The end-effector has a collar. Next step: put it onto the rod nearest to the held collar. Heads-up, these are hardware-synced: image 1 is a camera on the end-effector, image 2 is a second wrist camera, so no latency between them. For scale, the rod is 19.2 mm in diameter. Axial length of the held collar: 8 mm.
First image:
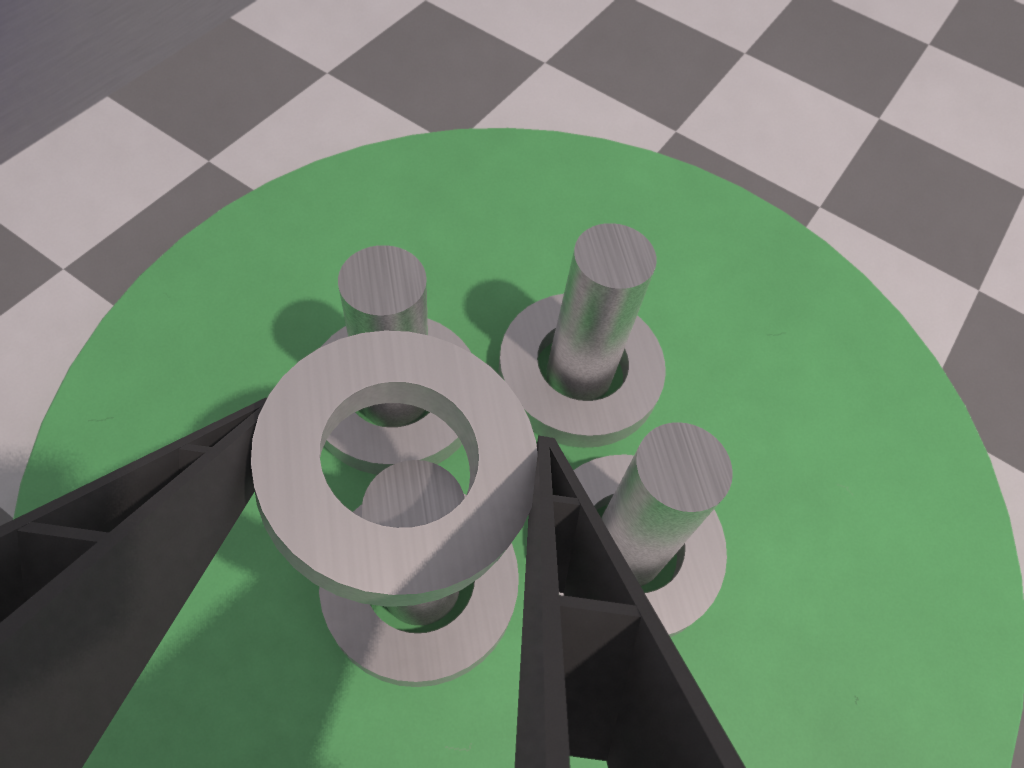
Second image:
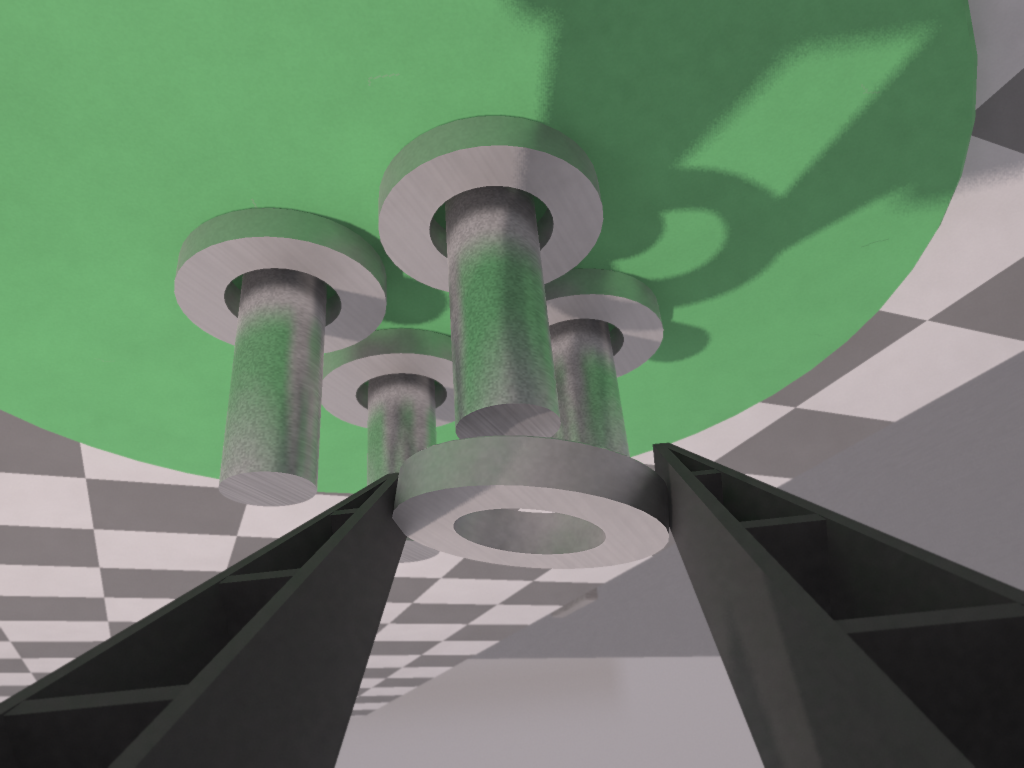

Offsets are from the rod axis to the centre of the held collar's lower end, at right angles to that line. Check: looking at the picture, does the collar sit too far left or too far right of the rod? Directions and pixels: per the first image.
Too far left
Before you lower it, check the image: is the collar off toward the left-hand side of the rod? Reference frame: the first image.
Yes
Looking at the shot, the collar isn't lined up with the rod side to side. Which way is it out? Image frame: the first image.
Left
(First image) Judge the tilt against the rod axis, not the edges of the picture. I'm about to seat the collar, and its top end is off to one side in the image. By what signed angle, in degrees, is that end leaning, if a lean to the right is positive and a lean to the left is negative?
9°
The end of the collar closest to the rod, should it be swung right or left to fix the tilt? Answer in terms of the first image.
It should be swung right.
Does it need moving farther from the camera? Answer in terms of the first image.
No.
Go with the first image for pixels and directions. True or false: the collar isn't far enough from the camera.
False
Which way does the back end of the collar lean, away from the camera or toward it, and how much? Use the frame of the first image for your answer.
Toward the camera, 2 degrees.
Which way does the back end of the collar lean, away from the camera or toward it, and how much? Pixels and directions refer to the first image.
Toward the camera, 2 degrees.
